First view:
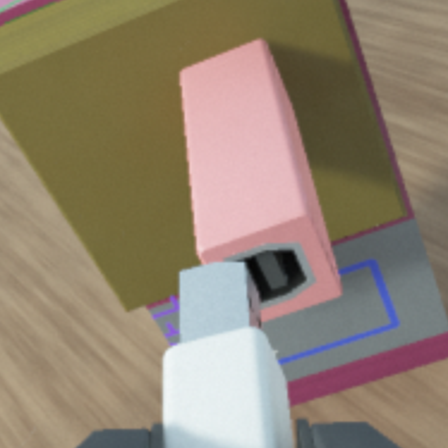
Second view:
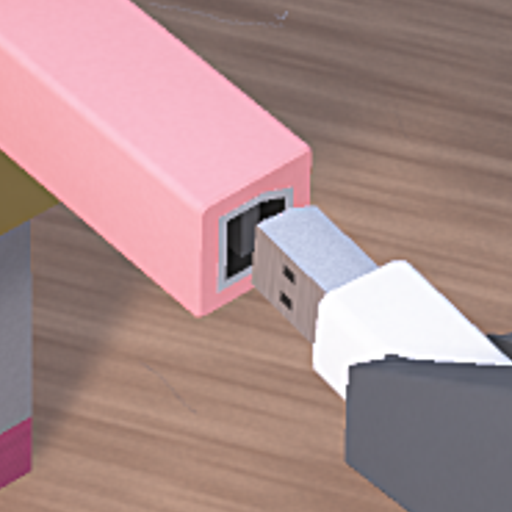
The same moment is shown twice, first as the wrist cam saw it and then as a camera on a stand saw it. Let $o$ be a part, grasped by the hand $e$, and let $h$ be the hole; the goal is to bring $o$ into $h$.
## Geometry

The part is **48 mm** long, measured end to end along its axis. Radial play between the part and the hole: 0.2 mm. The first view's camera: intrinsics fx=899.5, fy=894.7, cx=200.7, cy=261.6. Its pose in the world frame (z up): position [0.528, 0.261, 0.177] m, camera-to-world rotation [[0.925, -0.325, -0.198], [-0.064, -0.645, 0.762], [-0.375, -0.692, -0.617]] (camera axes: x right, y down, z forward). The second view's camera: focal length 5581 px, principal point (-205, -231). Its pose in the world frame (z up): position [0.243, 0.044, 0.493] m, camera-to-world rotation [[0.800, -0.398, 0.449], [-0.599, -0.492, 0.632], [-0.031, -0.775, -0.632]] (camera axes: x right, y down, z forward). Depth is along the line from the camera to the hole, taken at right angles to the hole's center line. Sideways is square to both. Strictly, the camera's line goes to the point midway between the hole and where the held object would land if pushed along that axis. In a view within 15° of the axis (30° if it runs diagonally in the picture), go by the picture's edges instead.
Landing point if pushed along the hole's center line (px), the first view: (215, 237)
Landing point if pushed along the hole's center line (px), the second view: (223, 190)
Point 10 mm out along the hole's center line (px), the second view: (321, 289)
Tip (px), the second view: (281, 238)
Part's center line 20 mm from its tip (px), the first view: (229, 426)
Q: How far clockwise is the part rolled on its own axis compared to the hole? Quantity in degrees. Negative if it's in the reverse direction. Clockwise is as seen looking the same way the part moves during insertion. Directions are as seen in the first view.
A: +2
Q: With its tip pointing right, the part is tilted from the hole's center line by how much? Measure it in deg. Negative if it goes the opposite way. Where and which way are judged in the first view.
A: +3
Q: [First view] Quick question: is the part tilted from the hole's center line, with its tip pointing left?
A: No
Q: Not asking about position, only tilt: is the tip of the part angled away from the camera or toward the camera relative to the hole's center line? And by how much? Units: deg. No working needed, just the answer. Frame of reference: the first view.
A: Toward, 3 degrees
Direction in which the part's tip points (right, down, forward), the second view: [-0.55, -0.54, 0.64]
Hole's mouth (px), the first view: (272, 274)
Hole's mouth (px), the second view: (255, 234)
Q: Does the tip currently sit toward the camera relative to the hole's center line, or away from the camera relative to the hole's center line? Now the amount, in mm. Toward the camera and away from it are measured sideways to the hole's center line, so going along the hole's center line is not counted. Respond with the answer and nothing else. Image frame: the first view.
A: Toward, 7.4 mm
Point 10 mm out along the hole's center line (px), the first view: (282, 328)
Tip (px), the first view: (221, 285)
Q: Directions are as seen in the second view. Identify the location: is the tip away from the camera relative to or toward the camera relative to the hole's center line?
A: Toward
